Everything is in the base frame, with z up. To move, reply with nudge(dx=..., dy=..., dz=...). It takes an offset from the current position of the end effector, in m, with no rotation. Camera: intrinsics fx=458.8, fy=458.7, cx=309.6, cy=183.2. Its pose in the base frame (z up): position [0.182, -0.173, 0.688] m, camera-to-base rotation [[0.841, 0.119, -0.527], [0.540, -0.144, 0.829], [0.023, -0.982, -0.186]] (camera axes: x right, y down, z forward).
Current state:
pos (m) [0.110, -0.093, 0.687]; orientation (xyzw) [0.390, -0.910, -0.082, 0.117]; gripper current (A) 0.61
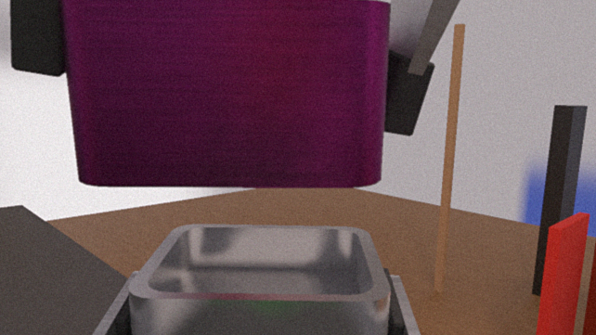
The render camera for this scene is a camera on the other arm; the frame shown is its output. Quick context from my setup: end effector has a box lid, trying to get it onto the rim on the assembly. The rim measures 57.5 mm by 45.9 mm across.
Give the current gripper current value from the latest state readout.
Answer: 0.61 A
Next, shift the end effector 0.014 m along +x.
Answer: nudge(dx=0.014, dy=0.000, dz=0.000)
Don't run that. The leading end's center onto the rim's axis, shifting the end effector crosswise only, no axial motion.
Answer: nudge(dx=0.004, dy=0.005, dz=0.000)
